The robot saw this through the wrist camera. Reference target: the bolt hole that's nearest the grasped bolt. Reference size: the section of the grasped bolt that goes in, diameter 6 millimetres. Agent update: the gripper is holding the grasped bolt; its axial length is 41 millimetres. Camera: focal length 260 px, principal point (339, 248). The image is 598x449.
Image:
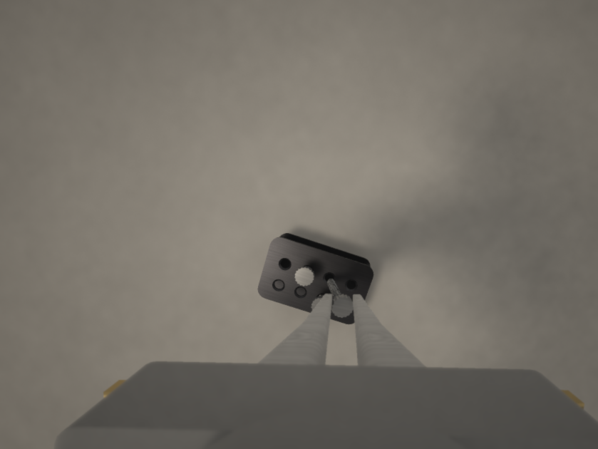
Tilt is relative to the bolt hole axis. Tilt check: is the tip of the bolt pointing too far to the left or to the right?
left
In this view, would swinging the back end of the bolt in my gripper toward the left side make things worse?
No
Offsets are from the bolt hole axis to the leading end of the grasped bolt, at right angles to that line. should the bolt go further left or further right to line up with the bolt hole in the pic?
further left
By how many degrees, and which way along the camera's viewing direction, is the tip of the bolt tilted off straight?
3° toward the camera
